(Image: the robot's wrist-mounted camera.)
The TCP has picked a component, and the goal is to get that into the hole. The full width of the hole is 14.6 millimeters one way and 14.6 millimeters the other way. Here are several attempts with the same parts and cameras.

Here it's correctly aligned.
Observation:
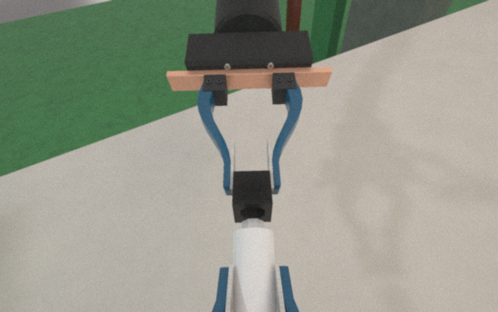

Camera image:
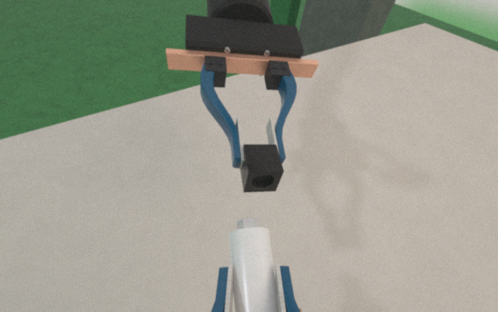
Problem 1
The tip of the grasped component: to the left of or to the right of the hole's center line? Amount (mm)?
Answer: Left, 13.3 mm

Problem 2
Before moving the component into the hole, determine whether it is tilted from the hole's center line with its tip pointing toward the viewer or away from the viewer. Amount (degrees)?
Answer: Toward, 4°

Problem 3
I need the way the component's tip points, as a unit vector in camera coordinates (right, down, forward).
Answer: [-0.10, -0.81, 0.58]

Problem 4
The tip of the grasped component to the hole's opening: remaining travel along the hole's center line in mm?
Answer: 27.0 mm

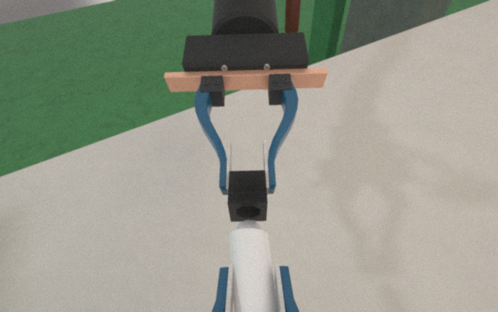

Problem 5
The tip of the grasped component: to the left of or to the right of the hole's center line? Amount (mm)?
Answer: 0.0 mm

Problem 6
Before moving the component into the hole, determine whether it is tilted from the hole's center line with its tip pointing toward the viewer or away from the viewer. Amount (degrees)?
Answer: Away, 7°

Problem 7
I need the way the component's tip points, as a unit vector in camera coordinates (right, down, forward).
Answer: [-0.09, -0.67, 0.74]

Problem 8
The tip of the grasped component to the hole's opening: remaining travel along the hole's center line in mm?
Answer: 7.7 mm

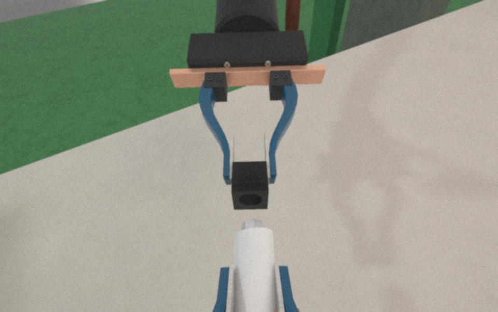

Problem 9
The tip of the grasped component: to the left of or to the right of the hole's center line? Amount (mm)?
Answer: Right, 1.4 mm

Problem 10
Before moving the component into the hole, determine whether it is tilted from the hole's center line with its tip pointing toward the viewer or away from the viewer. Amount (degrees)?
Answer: Away, 4°

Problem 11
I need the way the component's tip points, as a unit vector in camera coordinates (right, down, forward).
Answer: [-0.01, -0.71, 0.70]

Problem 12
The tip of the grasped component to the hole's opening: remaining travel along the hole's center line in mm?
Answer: 17.6 mm

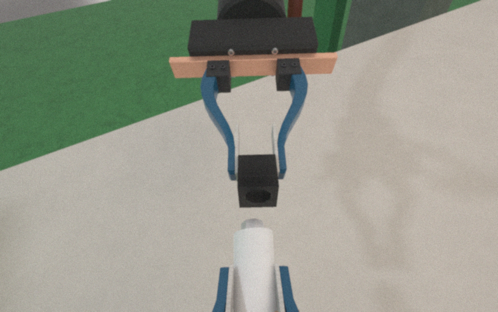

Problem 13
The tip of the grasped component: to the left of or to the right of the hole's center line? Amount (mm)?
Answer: Left, 3.6 mm

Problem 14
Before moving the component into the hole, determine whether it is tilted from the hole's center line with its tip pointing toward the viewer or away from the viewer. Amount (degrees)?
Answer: Away, 2°

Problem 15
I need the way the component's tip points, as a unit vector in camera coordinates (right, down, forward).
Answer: [-0.01, -0.74, 0.68]

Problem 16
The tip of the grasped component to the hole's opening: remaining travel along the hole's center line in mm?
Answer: 11.5 mm

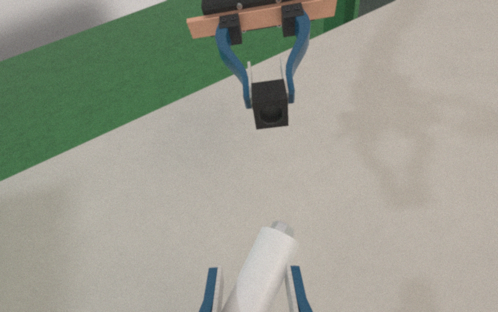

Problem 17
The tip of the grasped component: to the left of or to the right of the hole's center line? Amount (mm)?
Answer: Right, 0.2 mm

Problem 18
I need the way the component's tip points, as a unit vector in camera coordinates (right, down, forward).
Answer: [0.47, -0.70, 0.53]

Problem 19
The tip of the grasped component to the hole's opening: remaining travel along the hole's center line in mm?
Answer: 67.5 mm

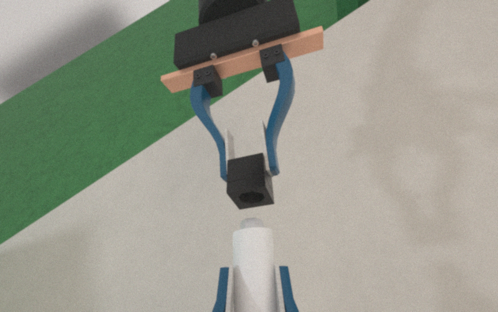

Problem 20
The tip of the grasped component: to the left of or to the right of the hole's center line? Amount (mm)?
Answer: Left, 0.2 mm

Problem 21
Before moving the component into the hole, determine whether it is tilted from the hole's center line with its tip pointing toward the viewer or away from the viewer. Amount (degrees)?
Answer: 0°

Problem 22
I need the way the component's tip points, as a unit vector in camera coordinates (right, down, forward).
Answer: [-0.03, -0.79, 0.61]

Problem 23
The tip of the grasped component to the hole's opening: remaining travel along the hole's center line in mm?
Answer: 12.6 mm

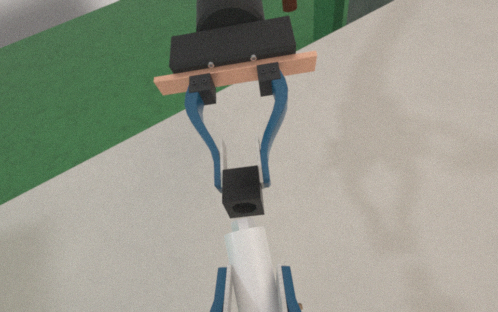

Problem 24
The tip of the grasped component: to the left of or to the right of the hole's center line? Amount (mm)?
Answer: Left, 1.5 mm

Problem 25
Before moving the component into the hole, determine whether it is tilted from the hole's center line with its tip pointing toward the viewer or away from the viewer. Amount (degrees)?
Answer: Toward, 12°

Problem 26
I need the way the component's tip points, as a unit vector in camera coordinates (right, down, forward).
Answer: [-0.21, -0.88, 0.43]

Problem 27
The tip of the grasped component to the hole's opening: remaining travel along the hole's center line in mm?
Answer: 11.6 mm
